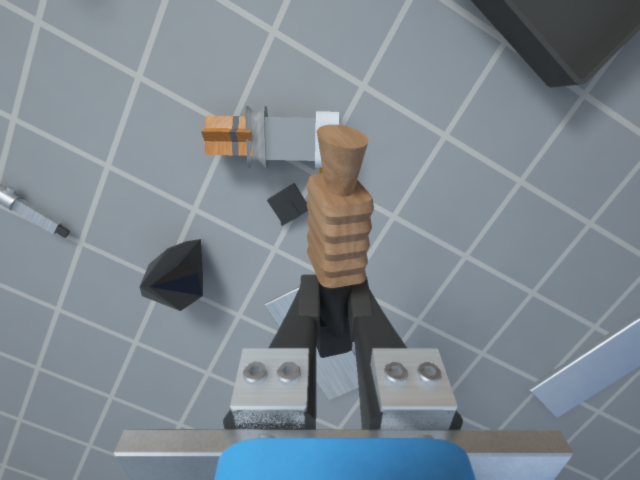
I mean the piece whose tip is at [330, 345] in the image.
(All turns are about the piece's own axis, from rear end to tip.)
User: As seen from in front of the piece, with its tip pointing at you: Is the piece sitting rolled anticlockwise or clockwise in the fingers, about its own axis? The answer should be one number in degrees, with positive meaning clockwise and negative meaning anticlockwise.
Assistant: +15
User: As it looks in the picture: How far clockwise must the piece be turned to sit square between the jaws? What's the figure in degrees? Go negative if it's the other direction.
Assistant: +15
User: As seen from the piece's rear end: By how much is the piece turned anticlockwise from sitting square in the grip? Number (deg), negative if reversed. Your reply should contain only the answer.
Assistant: +15
